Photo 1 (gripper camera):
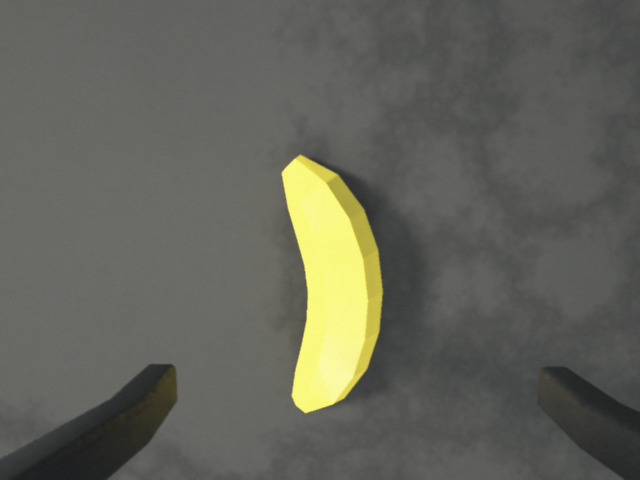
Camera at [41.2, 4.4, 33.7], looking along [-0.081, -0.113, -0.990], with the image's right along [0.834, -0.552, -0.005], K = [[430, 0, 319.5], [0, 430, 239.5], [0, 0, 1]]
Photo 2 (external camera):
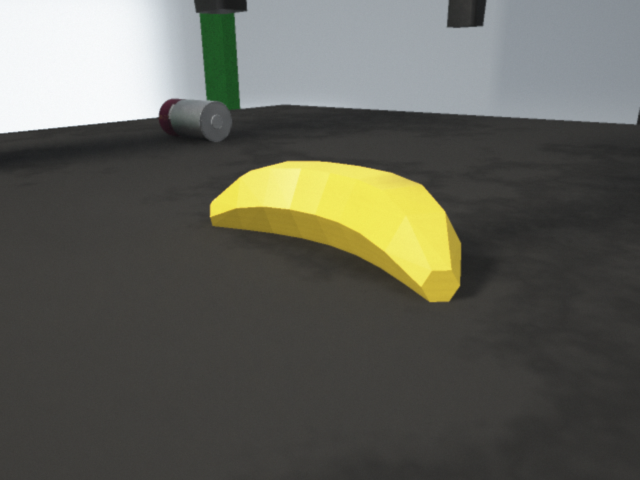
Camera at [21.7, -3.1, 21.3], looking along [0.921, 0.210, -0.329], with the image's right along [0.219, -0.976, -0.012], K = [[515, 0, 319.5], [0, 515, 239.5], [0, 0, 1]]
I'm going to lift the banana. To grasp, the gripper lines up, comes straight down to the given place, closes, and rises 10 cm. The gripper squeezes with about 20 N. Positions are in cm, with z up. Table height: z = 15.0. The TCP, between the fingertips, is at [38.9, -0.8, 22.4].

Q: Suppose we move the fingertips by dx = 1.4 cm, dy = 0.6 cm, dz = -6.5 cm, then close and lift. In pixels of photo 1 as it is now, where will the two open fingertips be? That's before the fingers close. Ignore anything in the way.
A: [248, 283] and [484, 285]

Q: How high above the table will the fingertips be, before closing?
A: 0.9 cm

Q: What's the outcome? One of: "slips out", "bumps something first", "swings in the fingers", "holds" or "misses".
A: holds
